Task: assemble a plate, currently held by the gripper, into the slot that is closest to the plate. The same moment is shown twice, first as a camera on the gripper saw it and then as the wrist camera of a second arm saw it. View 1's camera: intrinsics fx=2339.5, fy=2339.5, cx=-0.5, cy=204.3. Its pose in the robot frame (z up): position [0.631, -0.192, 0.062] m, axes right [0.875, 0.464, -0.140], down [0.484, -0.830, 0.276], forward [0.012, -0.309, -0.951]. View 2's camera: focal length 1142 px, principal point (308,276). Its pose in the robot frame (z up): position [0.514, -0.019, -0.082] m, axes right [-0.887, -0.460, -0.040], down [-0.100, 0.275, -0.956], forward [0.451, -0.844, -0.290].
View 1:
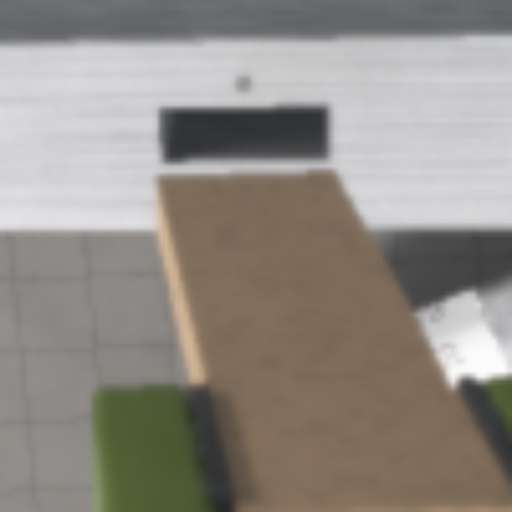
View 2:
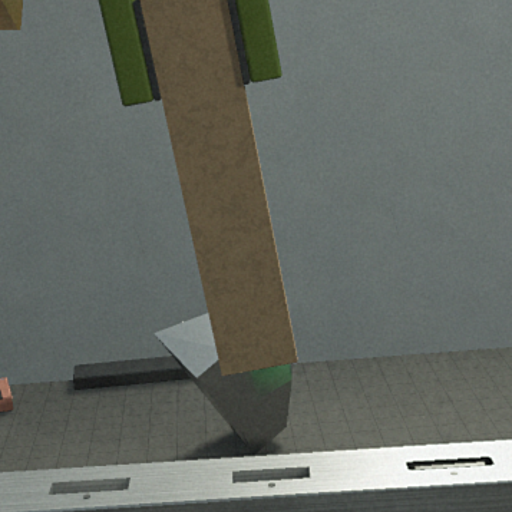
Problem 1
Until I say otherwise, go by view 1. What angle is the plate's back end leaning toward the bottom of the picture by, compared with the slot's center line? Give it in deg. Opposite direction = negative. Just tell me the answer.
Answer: -1

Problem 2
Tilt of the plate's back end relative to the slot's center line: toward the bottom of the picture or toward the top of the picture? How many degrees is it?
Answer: Up, 1°

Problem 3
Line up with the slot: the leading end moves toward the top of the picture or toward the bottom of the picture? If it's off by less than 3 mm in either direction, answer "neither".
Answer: neither

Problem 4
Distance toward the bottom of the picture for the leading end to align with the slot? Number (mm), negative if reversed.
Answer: 1

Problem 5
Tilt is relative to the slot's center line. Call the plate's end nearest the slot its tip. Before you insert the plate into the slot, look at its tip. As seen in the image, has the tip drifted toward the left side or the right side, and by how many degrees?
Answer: The left side, 8 degrees

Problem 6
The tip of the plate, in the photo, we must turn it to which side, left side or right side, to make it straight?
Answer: right
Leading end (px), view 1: (244,197)
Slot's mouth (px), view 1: (244,134)
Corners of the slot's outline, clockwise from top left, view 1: (158,108), (329,105), (330,160), (160,162)
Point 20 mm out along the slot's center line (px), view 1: (237,176)
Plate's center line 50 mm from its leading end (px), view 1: (298,337)
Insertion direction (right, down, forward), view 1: [0.14, -0.28, 0.95]
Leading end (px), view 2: (259,365)
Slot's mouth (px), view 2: (271,474)
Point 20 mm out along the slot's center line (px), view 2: (267,406)
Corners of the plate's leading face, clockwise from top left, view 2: (222,367), (297,354), (297,362), (222,376)
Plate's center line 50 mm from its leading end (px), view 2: (222,181)
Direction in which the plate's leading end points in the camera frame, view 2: [0.17, 0.94, 0.31]
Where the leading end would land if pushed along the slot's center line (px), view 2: (266,476)
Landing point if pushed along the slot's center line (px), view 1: (255,127)
